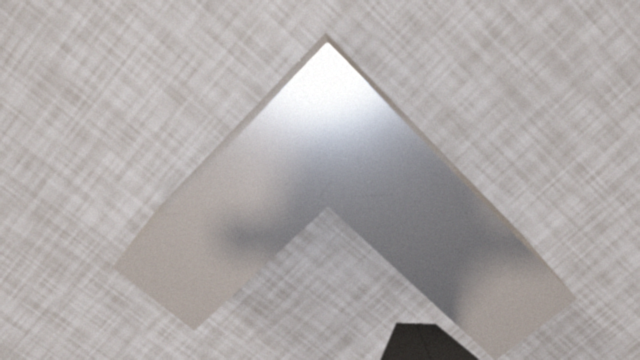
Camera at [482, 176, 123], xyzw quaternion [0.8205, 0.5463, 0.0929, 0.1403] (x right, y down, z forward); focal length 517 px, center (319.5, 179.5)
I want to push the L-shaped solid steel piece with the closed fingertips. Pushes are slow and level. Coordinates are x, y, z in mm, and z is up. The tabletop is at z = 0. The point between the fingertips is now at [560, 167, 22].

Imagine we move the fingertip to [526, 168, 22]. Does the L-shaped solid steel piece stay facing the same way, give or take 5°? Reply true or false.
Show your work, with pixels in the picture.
The push goes from [412, 340] to [364, 214].
In the picture, it goes mostly up.
The center of mass is at [344, 197]. Projected to the push's height, it's at [346, 209].
The push's line passes right of the center of mass.
Pushing up, right of the center of mass, turns it counterclockwise.
Answer: false

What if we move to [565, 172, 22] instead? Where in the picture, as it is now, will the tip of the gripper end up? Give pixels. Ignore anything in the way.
[441, 351]

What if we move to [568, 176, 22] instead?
[460, 354]
